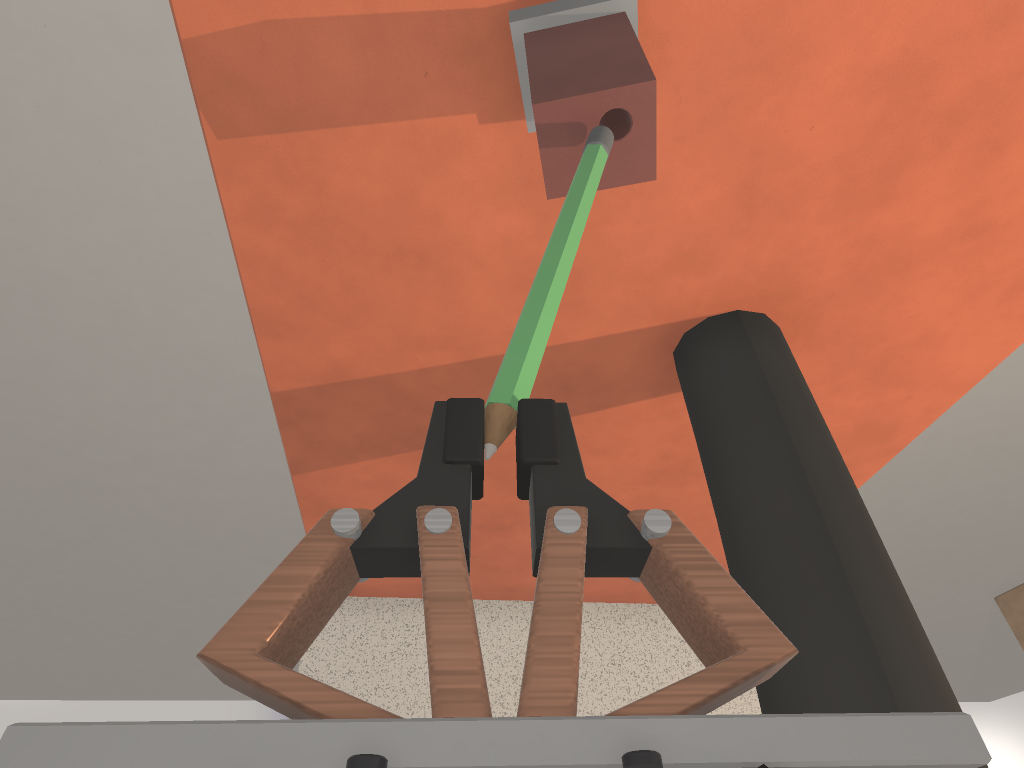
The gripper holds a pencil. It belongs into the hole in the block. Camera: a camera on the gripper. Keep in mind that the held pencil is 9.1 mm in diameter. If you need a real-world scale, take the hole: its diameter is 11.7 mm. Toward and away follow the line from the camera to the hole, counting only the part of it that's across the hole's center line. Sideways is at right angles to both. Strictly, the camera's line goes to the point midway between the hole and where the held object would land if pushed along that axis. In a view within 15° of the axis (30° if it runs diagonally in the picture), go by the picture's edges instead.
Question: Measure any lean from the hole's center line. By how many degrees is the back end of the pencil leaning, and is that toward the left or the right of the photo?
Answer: 15°, toward the left.
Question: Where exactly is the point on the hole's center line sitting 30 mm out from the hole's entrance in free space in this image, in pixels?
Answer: (628, 168)
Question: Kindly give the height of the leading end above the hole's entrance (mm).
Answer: 3
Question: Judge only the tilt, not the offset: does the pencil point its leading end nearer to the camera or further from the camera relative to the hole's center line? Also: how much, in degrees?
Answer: 8° further
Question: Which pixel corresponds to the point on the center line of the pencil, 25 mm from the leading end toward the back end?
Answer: (589, 169)
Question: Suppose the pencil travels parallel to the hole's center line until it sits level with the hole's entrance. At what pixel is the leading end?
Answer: (600, 132)
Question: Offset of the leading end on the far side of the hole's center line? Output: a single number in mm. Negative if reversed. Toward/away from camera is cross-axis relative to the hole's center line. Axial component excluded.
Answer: 0
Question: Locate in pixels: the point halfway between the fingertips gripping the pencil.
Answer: (500, 419)
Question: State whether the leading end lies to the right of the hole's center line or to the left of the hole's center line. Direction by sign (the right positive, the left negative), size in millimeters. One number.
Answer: -6
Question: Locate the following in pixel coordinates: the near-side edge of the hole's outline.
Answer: (611, 110)
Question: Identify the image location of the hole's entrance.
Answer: (615, 125)
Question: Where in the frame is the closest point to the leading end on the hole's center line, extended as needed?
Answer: (616, 129)
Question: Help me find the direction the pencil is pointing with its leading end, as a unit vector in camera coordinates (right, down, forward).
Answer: [0.26, -0.71, 0.65]
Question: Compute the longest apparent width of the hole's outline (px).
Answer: 35
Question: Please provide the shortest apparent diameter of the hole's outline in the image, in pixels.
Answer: 30
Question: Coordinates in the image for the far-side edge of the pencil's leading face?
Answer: (604, 146)
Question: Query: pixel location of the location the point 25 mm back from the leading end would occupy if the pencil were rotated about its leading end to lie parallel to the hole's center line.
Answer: (611, 173)
